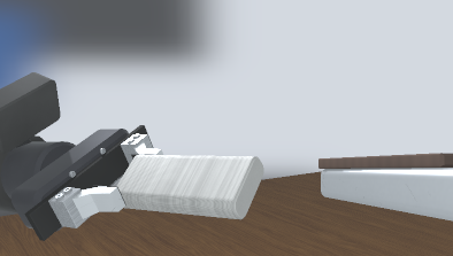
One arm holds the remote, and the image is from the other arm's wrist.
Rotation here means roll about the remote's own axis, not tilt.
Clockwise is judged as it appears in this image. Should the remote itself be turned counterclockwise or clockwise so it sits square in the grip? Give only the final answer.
Clockwise

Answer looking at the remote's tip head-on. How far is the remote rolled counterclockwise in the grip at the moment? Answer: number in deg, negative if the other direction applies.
19

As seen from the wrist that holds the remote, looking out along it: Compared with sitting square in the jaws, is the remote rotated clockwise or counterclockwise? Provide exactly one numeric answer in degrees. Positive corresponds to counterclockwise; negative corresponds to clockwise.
-19
